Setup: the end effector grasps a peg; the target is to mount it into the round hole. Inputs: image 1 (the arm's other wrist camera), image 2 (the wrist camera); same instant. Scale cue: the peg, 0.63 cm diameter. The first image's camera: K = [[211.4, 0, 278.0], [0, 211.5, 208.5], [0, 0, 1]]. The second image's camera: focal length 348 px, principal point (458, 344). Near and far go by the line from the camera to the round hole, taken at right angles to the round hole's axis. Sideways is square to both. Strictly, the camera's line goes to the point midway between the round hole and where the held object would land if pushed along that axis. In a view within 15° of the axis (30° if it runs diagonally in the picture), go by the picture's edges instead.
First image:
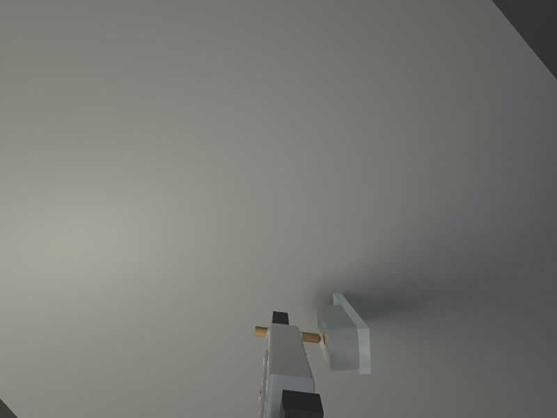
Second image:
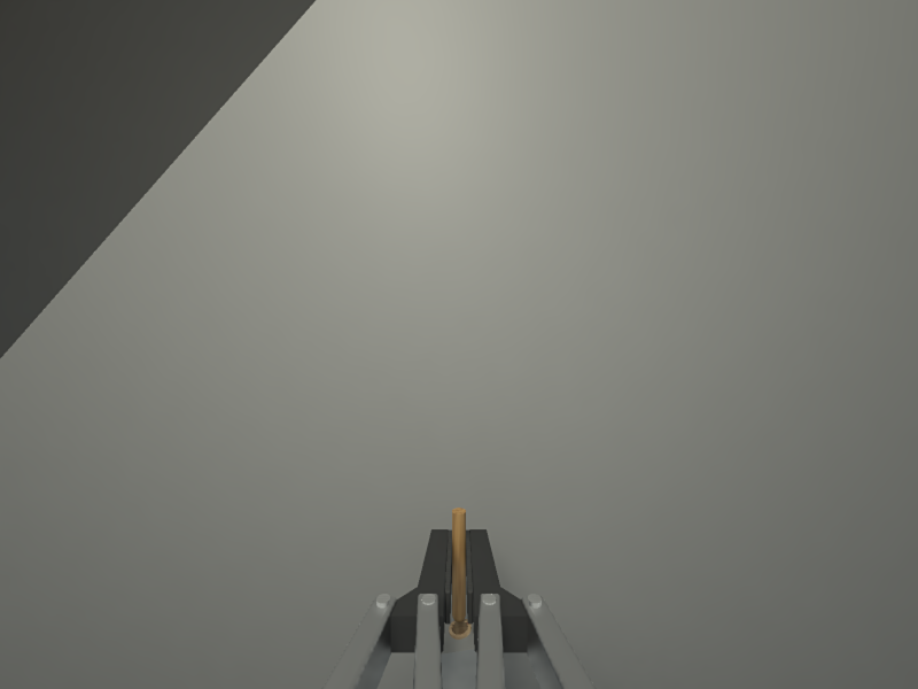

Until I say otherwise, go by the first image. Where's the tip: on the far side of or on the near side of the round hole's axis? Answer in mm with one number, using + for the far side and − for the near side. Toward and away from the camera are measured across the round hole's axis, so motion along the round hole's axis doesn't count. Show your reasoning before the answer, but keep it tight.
The first image: tip at (320, 338), round hole at (324, 339)
The second image: tip at (458, 620), round hole at (459, 627)
Let g be the gap along the axis, d the offset away from the first image's camera, and s the offset downward in the first image
s ≈ -0.5 mm
In the first image it looks 2.5 mm out along the axis: 0.98 g + 0.18 d = 2.5
In the second image it looks 2.5 mm out along the axis: 0.77 g + 0.58 d - 0.27 s = 2.5
Solving: g = 2.4 mm, d = 0.9 mm
So: +0.9
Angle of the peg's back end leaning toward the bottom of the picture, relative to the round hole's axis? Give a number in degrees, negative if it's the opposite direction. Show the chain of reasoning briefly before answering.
Tip at (320, 338)
30 mm back along its center line: (281, 334)
If it were straight, that would be at (280, 341)
The difference has a component of 6.9 px toward the top of the picture
At about 1.57 px/mm, that's 6.9 / 1.57 = 4.4 mm
Its back end leans asin(4.4 / 30) = 8° that way, so its tip points toward the bottom of the picture
So: -8
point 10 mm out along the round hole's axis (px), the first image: (310, 340)
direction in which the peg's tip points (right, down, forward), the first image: [0.99, 0.12, 0.00]
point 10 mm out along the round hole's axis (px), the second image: (456, 605)
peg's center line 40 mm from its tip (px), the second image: (458, 532)
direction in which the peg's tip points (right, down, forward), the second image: [0.00, 1.00, 0.00]
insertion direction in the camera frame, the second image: [0.16, 0.99, 0.03]
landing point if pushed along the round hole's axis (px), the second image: (459, 625)
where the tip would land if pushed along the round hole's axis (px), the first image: (323, 338)
